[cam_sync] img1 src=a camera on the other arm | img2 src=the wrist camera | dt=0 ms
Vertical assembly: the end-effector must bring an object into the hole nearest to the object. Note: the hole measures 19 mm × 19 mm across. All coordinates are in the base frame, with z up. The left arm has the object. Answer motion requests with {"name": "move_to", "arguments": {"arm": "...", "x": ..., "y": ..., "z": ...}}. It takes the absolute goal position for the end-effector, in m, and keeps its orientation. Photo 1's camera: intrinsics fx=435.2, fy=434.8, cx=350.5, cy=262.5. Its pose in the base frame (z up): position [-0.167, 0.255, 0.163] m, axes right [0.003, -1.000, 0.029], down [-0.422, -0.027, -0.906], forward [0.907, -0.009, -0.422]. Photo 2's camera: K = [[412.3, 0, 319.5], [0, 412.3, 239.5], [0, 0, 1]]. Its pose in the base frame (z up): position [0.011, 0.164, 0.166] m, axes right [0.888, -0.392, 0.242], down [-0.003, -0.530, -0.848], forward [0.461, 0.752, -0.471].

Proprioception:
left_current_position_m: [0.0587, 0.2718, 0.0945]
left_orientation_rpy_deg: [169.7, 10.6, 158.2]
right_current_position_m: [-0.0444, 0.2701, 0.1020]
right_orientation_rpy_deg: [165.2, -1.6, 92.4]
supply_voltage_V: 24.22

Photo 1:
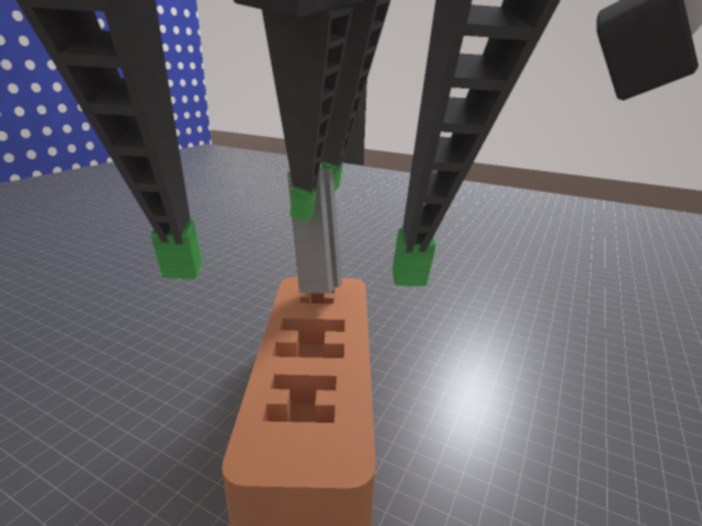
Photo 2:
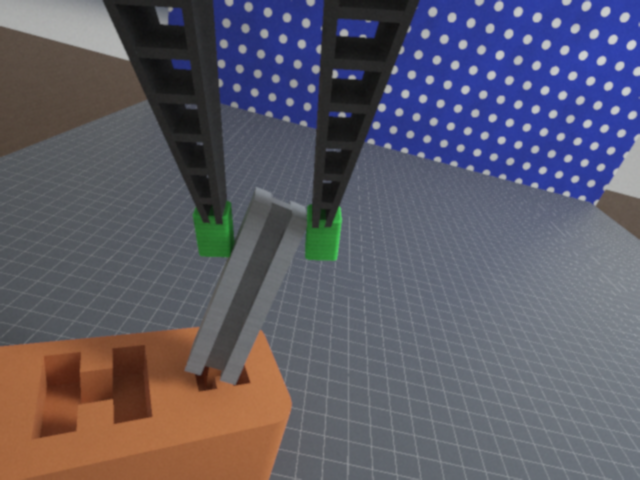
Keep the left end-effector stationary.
{"name": "move_to", "arguments": {"arm": "left", "x": 0.0587, "y": 0.2718, "z": 0.0945}}
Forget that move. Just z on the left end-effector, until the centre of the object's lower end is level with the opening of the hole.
{"name": "move_to", "arguments": {"arm": "left", "x": 0.0587, "y": 0.2718, "z": 0.0884}}
